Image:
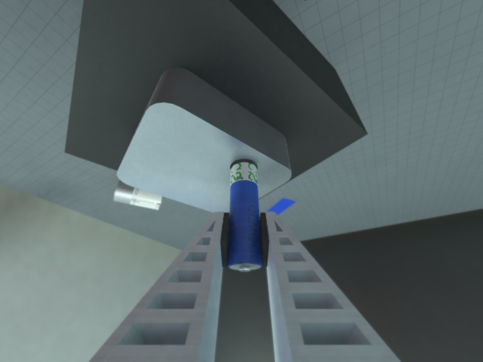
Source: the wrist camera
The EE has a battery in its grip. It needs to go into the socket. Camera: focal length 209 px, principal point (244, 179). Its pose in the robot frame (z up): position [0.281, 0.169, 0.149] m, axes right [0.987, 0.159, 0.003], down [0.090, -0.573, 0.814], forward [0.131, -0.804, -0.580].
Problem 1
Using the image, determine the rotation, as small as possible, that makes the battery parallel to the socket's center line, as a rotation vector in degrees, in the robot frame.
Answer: [-2, -1, 0]
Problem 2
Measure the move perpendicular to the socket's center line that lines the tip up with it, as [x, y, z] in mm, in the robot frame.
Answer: [0.0, -0.4, 0.0]
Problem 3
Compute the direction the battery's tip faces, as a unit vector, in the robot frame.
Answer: [-0.01, 0.04, -1.00]
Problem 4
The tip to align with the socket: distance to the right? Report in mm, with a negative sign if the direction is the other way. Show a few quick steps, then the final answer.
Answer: Tip at (243, 169), socket at (243, 167)
Gap along the axis ≈ 1.7 mm
Pushed straight in, it lands at (243, 167)
Its miss has a component of 0.1 px to the right
Scale that way ≈ 1.81 px/mm
Offset = 0.1 / 1.81 = 0.1 mm
Answer: -0.1
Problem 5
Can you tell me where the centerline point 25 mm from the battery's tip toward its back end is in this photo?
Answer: (244, 211)
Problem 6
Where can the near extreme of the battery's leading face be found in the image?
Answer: (243, 161)
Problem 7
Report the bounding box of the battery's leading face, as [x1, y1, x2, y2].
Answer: [230, 161, 257, 177]
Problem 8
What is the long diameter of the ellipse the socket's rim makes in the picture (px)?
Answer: 28
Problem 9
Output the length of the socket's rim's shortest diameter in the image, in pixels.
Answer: 17
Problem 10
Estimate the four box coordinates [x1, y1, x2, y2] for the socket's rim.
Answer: [230, 158, 257, 176]
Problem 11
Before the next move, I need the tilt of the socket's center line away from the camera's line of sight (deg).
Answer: 51
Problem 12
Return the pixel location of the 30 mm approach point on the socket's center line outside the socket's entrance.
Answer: (243, 217)
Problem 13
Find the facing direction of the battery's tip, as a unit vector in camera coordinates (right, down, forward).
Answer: [-0.01, -0.84, 0.55]
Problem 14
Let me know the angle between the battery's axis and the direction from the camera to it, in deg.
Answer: 54
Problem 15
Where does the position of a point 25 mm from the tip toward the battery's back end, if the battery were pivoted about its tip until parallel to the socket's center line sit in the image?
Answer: (243, 211)
